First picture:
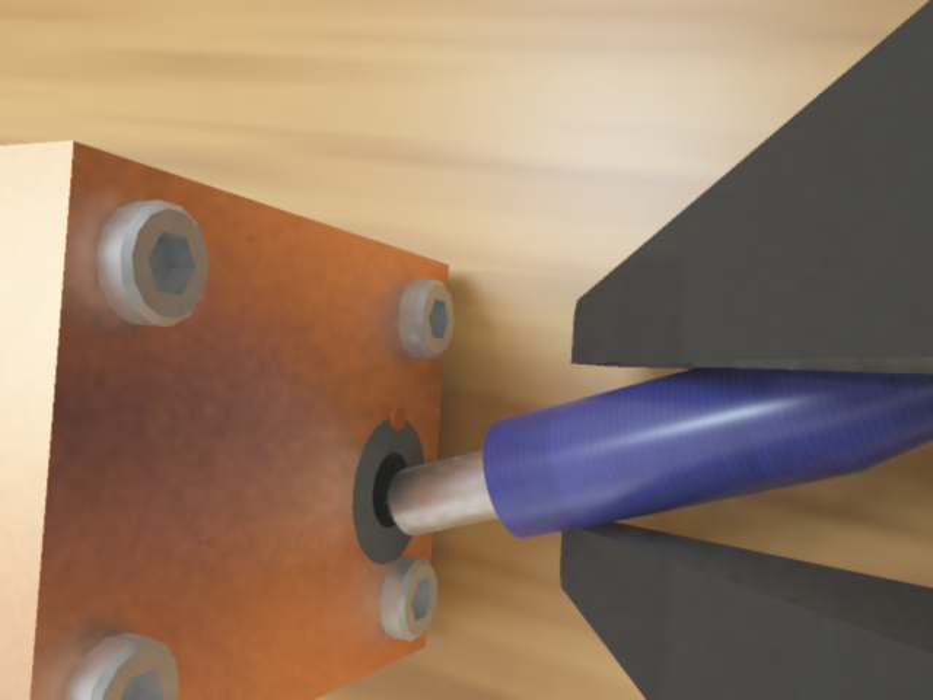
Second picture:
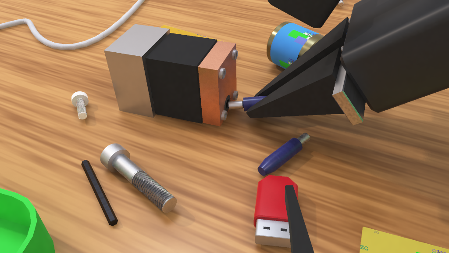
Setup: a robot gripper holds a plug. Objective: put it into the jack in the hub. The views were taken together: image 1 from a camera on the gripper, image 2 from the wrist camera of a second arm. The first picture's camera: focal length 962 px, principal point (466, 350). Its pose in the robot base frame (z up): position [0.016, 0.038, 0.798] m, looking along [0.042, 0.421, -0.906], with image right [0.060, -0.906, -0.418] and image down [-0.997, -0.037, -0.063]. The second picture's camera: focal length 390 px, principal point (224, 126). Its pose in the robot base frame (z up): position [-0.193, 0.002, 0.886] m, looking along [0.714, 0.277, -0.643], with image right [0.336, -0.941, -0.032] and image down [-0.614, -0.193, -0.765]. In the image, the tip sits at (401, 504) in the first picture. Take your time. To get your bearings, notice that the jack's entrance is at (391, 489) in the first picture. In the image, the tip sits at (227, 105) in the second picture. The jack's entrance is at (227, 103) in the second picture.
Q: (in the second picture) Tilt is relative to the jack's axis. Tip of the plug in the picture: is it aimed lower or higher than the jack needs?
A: lower

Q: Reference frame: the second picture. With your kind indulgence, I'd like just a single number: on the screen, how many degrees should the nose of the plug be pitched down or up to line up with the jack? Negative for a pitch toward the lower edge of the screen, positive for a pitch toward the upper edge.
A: +15°

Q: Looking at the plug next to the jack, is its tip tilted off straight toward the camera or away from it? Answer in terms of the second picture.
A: Its tip is tilted off toward the camera.

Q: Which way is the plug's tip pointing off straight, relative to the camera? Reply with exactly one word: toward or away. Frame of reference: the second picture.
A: toward

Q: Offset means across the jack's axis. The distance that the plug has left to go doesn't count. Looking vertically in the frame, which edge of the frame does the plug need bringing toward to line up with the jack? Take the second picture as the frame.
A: The top edge

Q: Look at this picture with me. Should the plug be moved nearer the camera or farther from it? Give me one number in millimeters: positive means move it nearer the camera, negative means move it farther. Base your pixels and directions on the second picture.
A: -0.6 mm

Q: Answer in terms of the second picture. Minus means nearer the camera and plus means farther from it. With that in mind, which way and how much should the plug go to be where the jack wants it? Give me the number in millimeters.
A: +0.6 mm
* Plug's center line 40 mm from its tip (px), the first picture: (907, 388)
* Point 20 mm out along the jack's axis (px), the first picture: (625, 515)
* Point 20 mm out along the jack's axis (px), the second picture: (255, 109)
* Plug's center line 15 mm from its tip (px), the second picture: (249, 104)
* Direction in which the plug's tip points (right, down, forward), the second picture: [-0.99, 0.07, 0.12]
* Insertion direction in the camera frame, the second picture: [-0.94, -0.19, 0.28]
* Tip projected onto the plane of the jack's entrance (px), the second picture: (226, 105)
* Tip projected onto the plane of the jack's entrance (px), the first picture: (393, 503)

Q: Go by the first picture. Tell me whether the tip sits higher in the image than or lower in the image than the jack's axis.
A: Lower

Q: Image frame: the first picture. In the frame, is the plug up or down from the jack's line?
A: It's down from the line in the frame.
